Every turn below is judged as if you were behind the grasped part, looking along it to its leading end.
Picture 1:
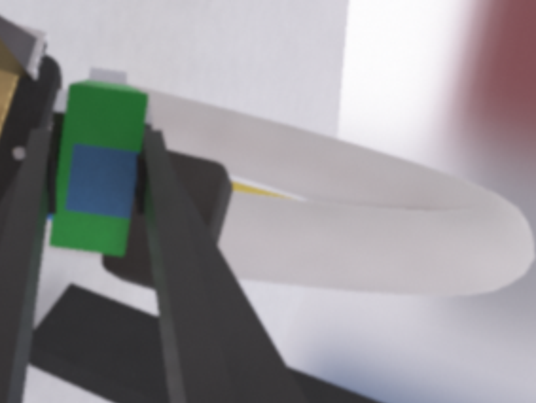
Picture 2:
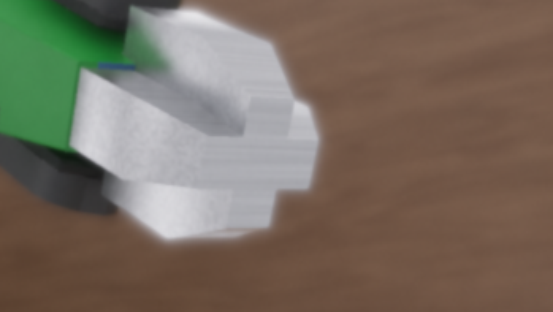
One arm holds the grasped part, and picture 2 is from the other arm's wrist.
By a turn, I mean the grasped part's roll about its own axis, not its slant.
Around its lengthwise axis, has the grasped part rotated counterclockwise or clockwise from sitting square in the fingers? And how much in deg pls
Clockwise, 7°

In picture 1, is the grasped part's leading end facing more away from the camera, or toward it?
Away
